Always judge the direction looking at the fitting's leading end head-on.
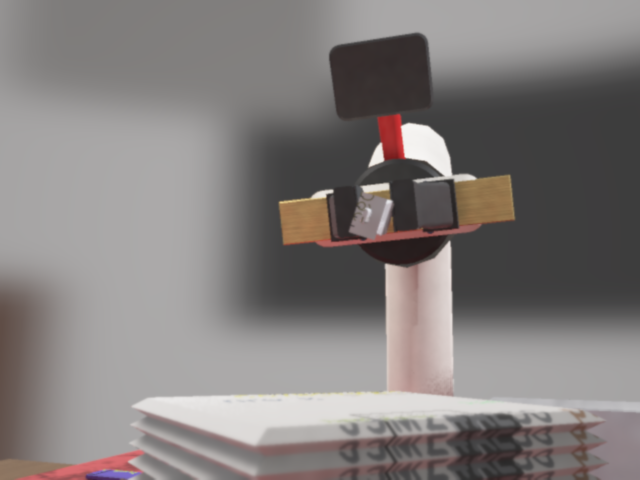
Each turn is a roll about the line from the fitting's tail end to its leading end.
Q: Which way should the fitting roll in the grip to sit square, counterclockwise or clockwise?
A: Counterclockwise
